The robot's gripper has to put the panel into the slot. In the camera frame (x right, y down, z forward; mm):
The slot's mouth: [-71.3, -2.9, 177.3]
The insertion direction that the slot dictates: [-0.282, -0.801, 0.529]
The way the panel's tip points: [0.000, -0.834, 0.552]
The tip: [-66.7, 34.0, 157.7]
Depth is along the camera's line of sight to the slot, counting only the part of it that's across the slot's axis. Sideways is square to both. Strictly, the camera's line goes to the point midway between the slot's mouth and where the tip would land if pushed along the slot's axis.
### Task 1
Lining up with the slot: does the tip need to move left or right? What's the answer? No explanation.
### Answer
Right
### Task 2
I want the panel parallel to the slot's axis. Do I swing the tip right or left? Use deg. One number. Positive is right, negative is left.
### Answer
-16
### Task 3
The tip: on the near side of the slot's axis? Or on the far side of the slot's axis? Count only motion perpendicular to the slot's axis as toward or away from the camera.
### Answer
Far side
